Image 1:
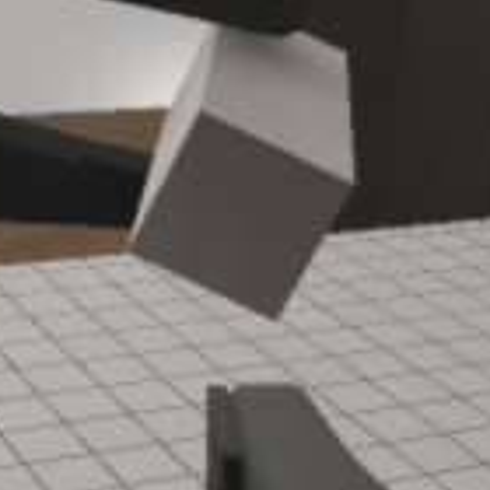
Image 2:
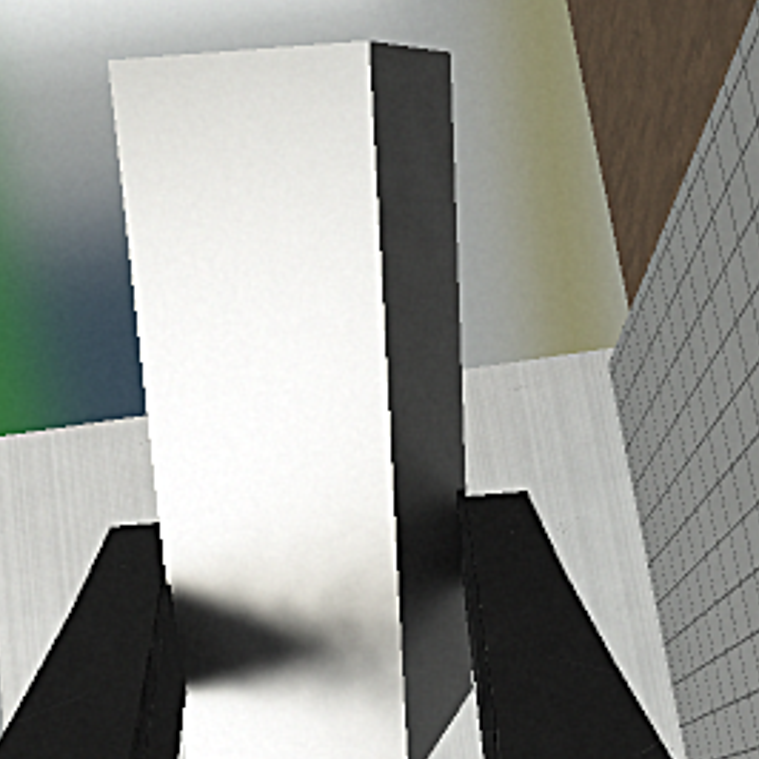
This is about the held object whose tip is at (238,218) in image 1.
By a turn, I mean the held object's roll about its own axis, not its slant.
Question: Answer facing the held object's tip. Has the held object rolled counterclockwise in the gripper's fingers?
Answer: No

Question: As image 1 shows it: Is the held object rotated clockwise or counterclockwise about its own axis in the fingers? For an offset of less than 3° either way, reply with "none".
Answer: Clockwise

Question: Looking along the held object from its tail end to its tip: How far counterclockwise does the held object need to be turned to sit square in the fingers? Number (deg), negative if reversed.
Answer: -18.6

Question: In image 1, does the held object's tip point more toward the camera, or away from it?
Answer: Toward
